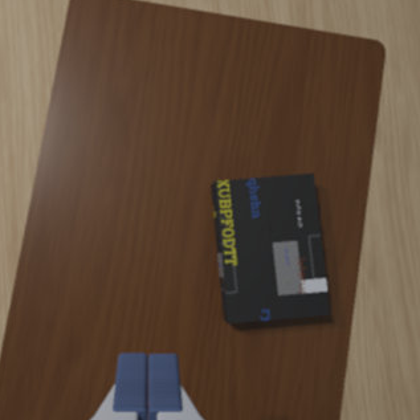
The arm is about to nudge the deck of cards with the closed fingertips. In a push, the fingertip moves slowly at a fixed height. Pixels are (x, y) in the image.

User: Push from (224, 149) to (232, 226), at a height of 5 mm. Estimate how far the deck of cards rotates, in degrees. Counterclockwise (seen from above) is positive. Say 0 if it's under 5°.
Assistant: 18
